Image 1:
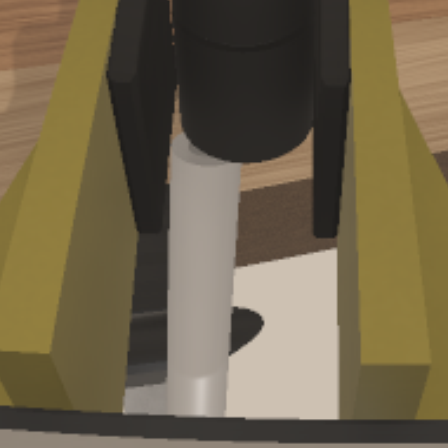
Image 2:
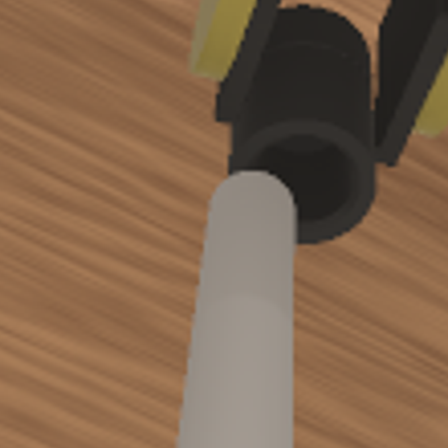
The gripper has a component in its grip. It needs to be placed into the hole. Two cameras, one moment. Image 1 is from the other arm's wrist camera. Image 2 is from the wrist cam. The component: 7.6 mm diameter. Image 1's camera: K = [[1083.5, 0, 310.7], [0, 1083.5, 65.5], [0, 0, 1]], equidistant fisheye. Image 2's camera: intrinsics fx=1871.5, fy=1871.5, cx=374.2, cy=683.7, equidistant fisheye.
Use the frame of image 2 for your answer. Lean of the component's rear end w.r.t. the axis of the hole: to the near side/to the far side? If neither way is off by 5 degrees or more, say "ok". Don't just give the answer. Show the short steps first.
Tip at [251, 211]
30 mm back along its center line: [242, 339]
If it were straight, that would be at [243, 424]
The difference has a component of 77.2 px to the near side
At about 10.34 px/mm, that's 77.2 / 10.34 = 7.5 mm
Its rear end leans asin(7.5 / 30) = 14° that way, so its tip points to the far side
Answer: near side
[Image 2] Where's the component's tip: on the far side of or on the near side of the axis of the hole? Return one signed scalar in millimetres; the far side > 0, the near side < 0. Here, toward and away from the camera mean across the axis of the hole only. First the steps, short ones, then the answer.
Image 2: tip at [251, 211], hole at [302, 183]
Image 1: tip at [206, 146], hole at [247, 114]
Let g be the gap along the axis, d the offset away from image 2's camera, and s the offset to the right in image 2
s ≈ -4.5 mm
In image 2 it looks 2.4 mm out along the axis: 0.53 g + 0.85 d + 0.02 s = 2.4
In image 1 it looks 3.3 mm out along the axis: 0.72 g - 0.66 d + 0.23 s = 3.3
Solving: g = 5.5 mm, d = -0.5 mm
Answer: -0.5
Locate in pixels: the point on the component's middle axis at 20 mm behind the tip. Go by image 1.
[200, 290]
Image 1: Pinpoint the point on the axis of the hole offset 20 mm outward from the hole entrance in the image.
[250, 238]
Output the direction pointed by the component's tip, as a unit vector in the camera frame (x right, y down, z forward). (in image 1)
[0.09, -0.88, -0.46]
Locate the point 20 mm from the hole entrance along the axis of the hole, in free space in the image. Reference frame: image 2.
[301, 311]
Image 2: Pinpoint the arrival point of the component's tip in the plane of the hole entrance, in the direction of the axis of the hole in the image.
[253, 178]
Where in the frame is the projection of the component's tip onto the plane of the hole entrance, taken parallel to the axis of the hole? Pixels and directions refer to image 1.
[204, 109]
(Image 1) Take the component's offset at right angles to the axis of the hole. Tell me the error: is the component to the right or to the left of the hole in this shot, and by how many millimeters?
To the left, 4.4 millimeters
